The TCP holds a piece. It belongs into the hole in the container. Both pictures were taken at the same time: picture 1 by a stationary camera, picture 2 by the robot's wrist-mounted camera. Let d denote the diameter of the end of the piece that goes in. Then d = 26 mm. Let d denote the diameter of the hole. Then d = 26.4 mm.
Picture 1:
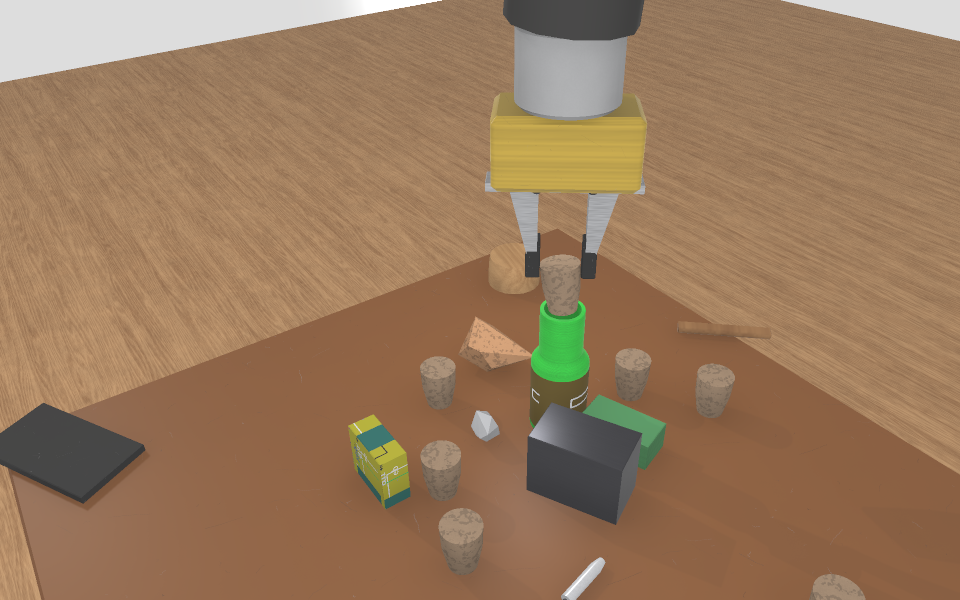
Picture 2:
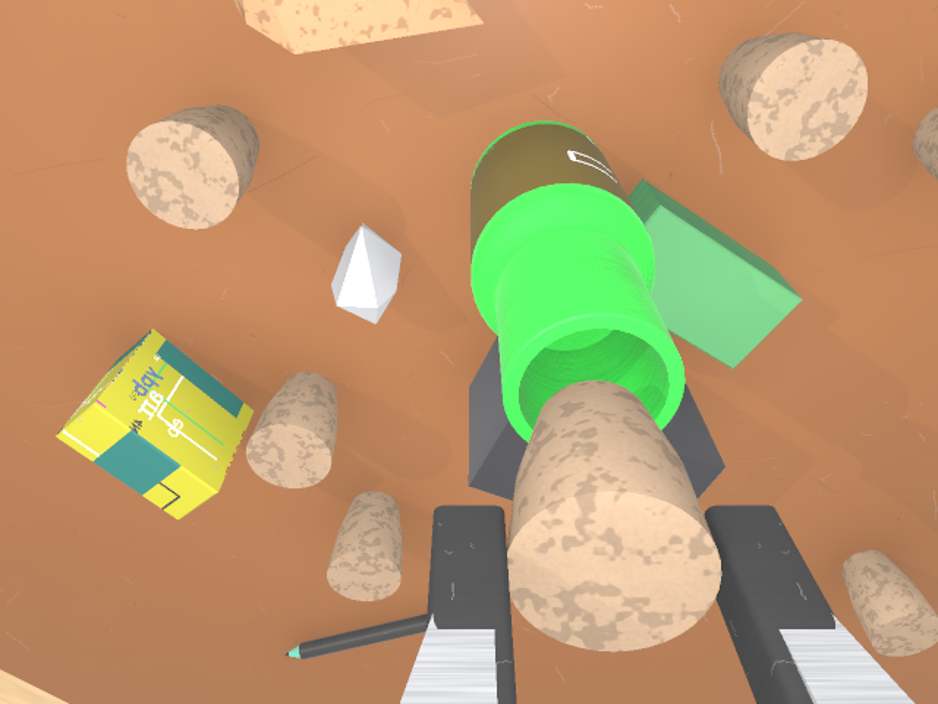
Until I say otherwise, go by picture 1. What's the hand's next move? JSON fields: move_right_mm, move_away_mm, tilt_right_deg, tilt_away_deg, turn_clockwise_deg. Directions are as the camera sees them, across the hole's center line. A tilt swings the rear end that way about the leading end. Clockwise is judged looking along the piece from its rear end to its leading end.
{"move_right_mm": -0.1, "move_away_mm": 5.3, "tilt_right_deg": 6, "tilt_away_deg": -6, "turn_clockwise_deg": 0}
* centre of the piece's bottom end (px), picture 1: (562, 308)
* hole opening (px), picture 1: (562, 308)
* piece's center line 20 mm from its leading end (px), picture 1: (561, 283)
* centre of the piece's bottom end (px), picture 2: (592, 429)
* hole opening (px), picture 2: (593, 393)
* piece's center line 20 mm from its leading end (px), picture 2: (601, 502)
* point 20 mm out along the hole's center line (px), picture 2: (614, 471)
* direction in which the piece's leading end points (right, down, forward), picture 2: [0.10, -0.44, 0.89]
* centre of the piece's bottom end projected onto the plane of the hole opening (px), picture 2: (589, 416)
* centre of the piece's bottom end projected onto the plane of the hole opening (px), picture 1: (562, 313)
